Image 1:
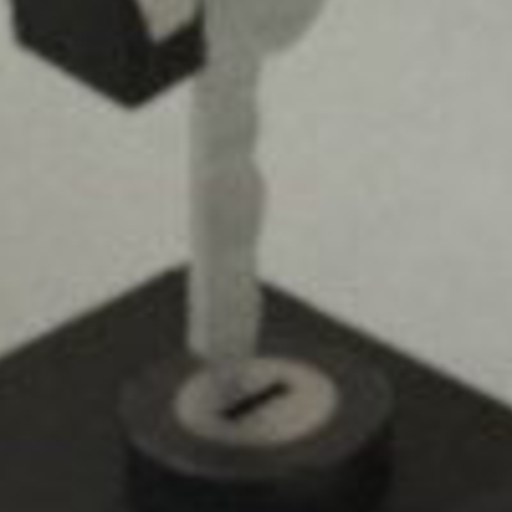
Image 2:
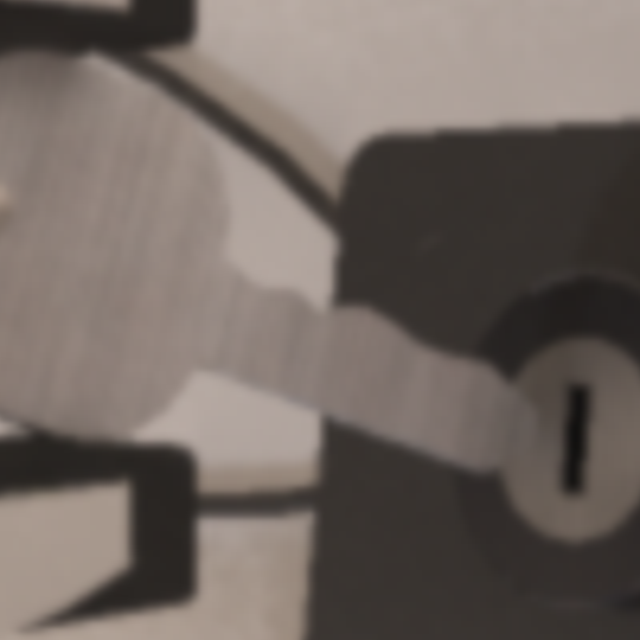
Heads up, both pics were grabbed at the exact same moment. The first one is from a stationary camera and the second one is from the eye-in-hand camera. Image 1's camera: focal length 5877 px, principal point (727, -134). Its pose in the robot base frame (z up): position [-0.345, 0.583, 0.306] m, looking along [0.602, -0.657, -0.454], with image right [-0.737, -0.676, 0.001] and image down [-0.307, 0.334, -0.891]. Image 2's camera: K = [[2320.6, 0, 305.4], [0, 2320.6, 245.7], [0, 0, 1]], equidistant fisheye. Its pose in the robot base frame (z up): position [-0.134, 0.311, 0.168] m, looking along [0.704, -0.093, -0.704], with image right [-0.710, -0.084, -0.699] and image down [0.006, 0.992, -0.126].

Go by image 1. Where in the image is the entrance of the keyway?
(256, 401)
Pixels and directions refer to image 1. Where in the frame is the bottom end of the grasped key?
(227, 377)
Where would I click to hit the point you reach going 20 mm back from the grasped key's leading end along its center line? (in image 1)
(230, 142)
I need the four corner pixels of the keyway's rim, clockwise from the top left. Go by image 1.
(214, 414), (279, 379), (297, 388), (232, 423)
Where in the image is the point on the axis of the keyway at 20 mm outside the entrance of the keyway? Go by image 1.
(247, 189)
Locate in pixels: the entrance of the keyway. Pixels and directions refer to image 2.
(576, 438)
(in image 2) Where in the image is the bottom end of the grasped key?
(526, 429)
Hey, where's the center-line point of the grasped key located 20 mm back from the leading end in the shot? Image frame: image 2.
(290, 338)
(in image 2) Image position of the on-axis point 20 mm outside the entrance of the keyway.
(364, 416)
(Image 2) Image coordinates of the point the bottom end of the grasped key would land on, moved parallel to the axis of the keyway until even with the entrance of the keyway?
(531, 430)
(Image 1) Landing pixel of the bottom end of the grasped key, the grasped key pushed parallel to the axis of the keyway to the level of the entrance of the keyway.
(227, 382)
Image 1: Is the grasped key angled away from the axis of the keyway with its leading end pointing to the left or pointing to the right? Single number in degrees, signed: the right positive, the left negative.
-3
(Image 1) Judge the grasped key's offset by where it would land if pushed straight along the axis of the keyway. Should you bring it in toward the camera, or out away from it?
In toward the camera
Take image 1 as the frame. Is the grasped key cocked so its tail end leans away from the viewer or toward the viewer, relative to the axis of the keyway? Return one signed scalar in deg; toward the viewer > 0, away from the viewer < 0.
-14
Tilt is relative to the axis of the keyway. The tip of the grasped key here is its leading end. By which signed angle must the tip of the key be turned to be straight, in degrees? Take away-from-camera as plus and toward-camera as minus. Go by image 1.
+14°
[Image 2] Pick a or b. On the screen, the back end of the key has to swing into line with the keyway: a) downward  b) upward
a
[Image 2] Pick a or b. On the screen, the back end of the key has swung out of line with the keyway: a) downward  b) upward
b
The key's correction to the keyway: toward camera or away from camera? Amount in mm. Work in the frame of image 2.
Toward camera, 3.8 mm.
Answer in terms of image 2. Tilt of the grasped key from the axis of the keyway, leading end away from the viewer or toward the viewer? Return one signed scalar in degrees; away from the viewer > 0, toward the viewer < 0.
-9
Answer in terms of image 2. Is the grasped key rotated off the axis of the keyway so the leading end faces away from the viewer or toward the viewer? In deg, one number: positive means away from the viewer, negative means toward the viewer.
-9
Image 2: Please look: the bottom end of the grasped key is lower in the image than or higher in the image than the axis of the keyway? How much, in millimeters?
0.3 mm higher
